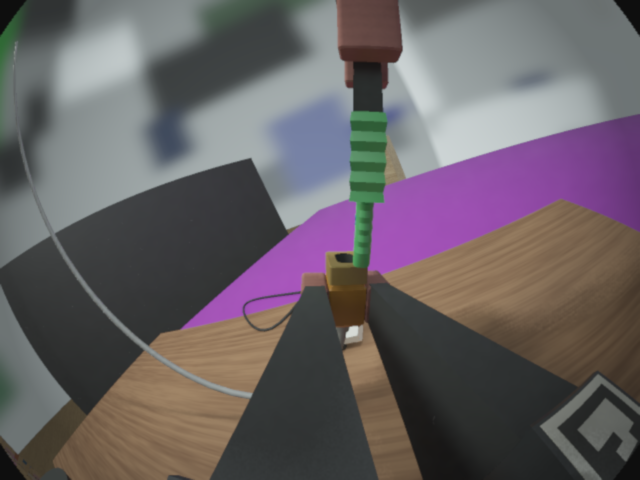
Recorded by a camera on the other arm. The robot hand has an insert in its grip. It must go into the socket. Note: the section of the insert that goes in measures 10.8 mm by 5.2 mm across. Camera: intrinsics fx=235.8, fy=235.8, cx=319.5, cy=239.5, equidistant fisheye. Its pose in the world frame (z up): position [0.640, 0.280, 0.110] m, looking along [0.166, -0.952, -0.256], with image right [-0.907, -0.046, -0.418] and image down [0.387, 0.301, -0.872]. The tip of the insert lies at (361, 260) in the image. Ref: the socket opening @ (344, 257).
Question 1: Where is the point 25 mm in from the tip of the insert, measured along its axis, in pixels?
(365, 180)
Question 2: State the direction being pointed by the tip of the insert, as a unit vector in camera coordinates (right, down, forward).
[0.00, 0.93, 0.36]
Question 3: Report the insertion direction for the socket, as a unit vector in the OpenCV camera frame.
[0.01, 0.98, 0.21]
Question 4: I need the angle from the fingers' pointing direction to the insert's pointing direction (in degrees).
0
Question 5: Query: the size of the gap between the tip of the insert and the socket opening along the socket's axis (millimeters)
1.4
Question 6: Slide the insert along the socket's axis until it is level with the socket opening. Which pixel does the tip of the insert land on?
(361, 264)
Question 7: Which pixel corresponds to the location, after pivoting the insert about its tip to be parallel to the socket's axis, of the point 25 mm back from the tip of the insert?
(362, 180)
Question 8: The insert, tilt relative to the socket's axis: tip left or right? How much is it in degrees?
2° left
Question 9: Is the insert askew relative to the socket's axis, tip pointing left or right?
Left
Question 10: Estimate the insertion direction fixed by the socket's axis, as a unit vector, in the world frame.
[0.41, 0.09, -0.91]
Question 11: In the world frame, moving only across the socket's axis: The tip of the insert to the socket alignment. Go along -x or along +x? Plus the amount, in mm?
4.6 mm +x
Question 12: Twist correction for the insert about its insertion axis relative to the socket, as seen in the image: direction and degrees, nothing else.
counterclockwise 12°
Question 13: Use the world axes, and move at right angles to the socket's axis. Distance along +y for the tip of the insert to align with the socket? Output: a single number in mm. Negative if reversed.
-7.7
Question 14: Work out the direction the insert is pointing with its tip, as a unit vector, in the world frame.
[0.42, -0.06, -0.91]
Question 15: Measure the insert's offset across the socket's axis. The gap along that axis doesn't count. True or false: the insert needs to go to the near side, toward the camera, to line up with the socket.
False
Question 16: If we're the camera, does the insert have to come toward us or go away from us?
away from us
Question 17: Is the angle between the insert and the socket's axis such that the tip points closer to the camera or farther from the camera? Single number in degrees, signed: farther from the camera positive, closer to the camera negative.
9
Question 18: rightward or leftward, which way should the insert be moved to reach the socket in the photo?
leftward
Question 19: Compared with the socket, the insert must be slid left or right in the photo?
Left
